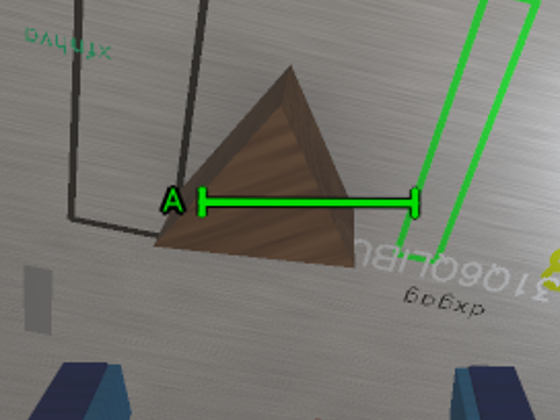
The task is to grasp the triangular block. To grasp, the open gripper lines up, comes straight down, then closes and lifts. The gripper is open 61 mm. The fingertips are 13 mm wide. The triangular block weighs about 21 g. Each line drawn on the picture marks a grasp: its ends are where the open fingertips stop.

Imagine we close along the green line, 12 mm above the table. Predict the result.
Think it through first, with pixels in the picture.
Open fingertips: (202, 201) and (415, 203)
Way in: a finger hits the triangular block at (178, 217).
Answer: A finger hits the triangular block on the way in.
